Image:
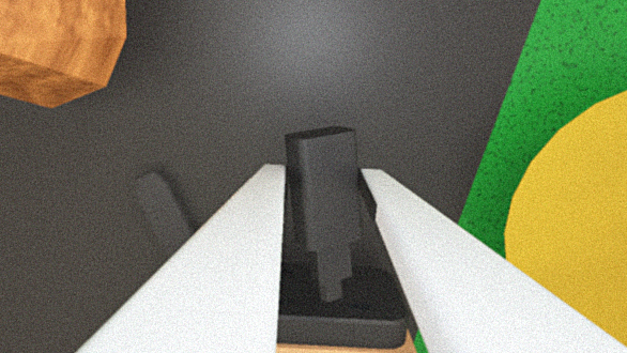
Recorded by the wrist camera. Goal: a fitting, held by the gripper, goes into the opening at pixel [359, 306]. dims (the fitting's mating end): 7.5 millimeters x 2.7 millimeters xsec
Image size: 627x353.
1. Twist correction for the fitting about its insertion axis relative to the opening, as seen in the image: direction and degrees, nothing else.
clockwise 23.8°

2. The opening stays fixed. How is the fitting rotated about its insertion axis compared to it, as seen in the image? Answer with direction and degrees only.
counterclockwise 23.8 degrees

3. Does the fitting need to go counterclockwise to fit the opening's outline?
No

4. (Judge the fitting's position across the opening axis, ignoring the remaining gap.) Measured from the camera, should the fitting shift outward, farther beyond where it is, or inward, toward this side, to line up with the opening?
Outward

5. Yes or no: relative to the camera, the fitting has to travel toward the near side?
No

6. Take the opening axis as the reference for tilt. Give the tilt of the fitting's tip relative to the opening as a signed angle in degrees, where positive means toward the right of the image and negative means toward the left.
+8.3°

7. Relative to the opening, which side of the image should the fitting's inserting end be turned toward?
Left

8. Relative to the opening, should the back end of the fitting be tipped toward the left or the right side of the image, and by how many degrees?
Toward the right side, 8.3 degrees

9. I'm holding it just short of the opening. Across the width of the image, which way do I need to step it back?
To the right.

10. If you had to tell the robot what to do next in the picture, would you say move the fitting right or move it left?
I'd say move it right.

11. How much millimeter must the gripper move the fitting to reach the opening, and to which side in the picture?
8.5 mm to the right
